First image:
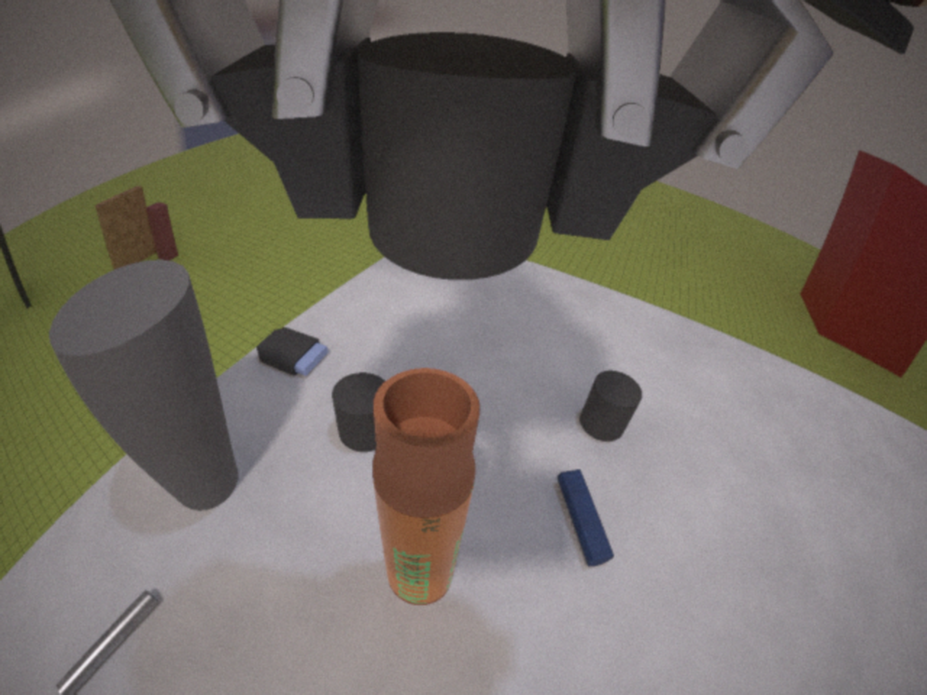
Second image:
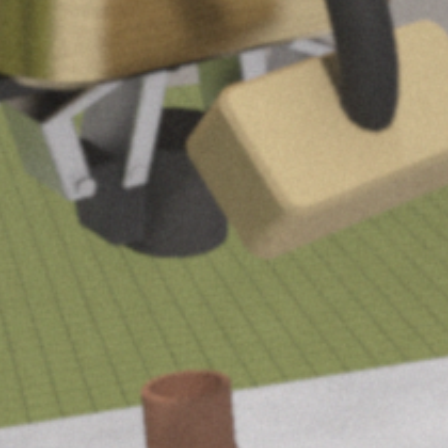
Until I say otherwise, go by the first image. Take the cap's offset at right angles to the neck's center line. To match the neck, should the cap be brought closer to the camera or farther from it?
Closer
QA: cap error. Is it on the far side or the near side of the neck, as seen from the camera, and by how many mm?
Far side, 4 mm
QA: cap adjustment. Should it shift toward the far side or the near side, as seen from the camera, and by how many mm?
Near side, 4 mm
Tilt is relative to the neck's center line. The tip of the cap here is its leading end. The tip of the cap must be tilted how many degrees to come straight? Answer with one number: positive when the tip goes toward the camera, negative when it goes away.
+12.9°
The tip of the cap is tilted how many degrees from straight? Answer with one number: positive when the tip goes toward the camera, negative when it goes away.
-12.9°
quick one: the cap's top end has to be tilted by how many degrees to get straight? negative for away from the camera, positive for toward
-12.9°
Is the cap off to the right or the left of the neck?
It's off to the right.
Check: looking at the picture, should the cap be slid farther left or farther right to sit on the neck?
Farther left
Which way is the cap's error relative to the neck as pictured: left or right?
Right
